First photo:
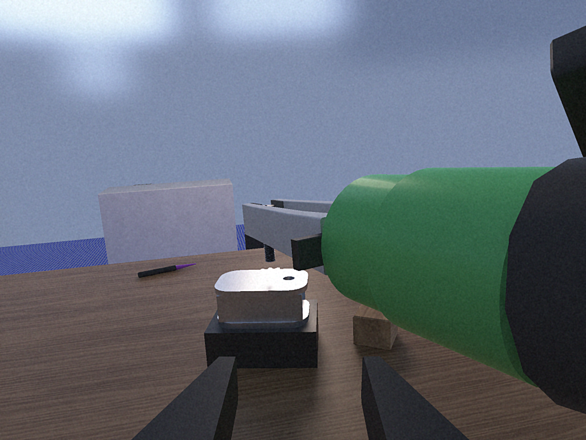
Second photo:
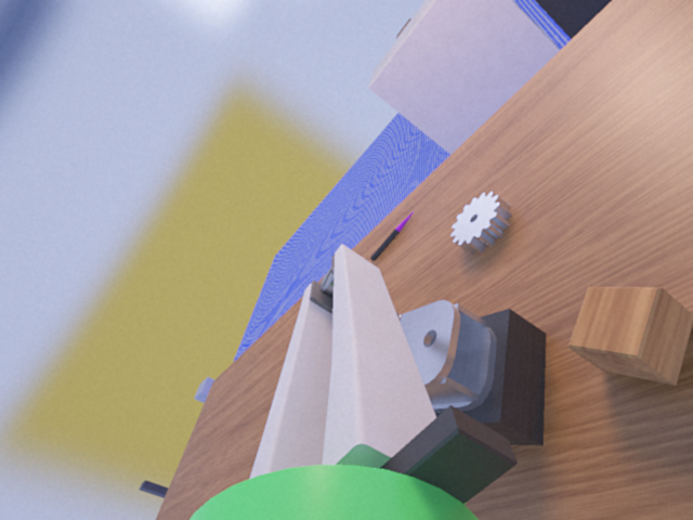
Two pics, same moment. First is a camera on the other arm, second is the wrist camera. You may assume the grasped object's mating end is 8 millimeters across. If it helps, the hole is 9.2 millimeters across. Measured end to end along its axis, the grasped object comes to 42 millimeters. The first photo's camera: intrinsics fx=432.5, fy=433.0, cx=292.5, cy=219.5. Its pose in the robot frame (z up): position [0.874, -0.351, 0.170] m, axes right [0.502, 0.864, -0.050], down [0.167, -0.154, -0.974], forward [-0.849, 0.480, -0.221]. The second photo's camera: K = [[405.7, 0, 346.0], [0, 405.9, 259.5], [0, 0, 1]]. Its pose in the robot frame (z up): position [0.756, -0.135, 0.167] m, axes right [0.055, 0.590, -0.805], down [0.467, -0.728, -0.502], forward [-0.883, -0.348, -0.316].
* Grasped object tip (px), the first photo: (270, 261)
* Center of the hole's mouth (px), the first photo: (288, 278)
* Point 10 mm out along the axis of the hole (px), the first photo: (288, 265)
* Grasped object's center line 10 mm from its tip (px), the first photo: (269, 248)
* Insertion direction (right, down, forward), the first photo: [0.05, 0.97, 0.22]
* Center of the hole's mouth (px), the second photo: (429, 338)
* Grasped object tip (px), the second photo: (396, 321)
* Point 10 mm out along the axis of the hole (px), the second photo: (413, 328)
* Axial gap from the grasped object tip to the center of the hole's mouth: 11 mm
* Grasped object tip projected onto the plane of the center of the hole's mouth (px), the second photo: (413, 331)
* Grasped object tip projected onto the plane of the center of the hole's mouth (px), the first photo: (271, 275)

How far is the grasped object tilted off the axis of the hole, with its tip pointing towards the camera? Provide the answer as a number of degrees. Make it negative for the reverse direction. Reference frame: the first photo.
4

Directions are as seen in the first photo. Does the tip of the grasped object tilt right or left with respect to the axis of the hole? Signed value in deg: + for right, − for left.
2

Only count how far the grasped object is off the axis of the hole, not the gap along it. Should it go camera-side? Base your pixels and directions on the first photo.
Yes.

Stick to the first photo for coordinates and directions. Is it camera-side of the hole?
No.

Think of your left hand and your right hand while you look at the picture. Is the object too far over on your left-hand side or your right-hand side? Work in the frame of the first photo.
It's too far over on the left-hand side.

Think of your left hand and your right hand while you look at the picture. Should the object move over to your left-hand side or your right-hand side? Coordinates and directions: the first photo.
It should move over to the right-hand side.

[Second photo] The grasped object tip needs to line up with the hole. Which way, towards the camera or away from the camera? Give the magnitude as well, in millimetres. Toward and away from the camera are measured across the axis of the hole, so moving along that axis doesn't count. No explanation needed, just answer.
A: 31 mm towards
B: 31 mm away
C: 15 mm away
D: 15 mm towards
D

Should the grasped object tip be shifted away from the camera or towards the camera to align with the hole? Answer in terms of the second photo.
Towards
